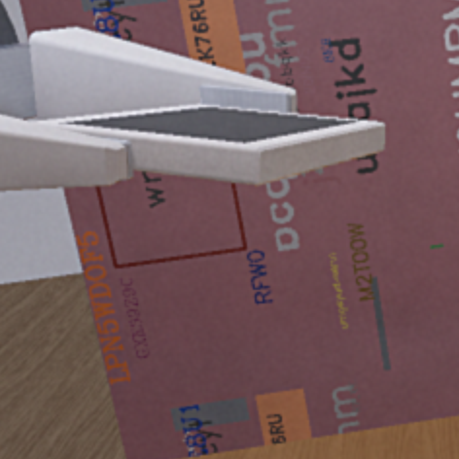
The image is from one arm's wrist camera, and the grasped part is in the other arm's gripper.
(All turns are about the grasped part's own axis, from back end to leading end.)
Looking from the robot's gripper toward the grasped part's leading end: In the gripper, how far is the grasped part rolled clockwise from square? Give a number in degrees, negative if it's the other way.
-6

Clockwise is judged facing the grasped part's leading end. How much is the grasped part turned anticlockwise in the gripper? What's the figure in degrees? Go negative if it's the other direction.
-6

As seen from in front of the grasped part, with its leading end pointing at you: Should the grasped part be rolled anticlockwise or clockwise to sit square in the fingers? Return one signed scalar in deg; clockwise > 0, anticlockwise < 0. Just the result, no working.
-6

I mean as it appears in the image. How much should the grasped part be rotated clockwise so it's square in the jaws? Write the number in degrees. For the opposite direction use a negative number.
-6
